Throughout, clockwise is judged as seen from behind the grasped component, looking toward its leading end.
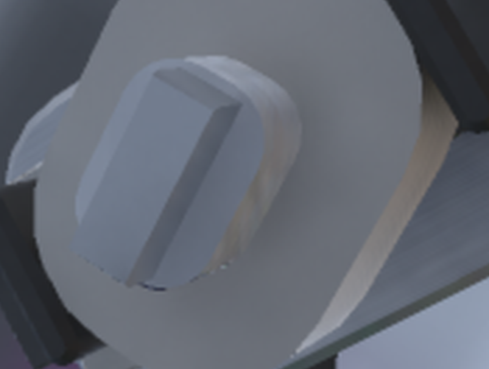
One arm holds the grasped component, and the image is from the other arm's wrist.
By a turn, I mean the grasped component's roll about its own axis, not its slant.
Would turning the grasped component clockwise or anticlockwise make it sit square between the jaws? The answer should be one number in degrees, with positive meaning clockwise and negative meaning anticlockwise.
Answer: -31
